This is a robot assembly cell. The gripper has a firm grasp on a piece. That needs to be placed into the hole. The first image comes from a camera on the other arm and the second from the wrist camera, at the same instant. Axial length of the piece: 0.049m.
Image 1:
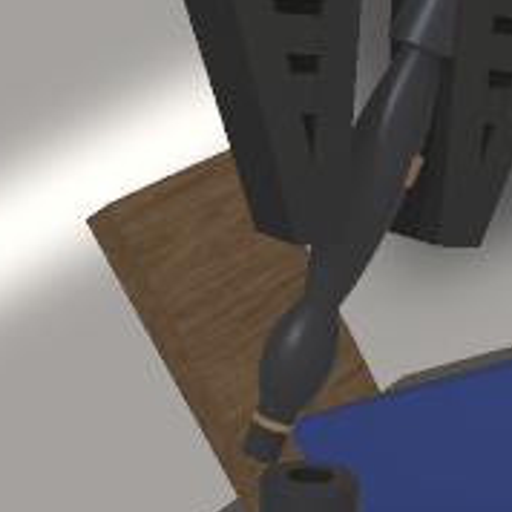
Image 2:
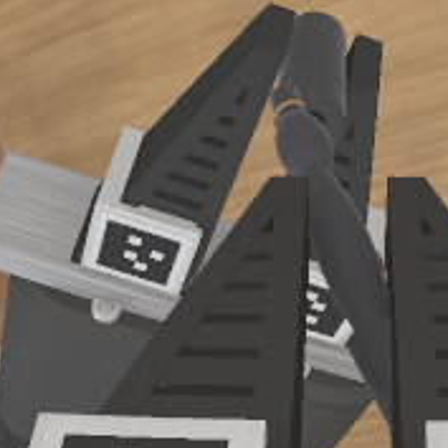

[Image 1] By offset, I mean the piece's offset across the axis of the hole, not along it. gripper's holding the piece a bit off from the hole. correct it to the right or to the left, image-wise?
to the right
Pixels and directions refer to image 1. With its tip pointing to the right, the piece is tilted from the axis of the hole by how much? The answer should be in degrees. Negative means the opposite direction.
-19
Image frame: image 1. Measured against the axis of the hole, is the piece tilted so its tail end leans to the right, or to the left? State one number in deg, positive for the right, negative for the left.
+19
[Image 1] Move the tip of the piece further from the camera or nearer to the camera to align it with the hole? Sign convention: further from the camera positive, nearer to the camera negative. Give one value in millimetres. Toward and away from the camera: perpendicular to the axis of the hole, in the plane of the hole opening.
-3.1
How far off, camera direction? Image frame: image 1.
3.1 mm too far from the camera.
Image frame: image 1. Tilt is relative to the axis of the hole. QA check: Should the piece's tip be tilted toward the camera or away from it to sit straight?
The tip should be tilted 3° toward the camera.
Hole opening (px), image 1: (310, 475)
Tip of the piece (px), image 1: (259, 454)
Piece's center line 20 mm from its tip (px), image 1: (344, 241)
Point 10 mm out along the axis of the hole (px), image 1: (314, 360)
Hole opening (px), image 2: (309, 124)
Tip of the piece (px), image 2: (283, 96)
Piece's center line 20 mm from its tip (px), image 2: (329, 211)
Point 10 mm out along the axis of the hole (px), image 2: (306, 170)
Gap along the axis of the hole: 0.7 mm
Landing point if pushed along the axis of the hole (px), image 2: (284, 93)
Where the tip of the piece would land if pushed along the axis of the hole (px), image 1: (259, 462)
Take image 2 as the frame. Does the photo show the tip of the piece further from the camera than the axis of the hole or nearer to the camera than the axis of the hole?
Nearer
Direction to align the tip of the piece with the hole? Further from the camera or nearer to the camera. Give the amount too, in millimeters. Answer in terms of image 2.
4.2 mm further
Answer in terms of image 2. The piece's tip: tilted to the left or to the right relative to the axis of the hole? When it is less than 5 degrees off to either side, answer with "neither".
Left
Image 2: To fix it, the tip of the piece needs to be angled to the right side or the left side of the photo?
It needs to be angled to the right side.
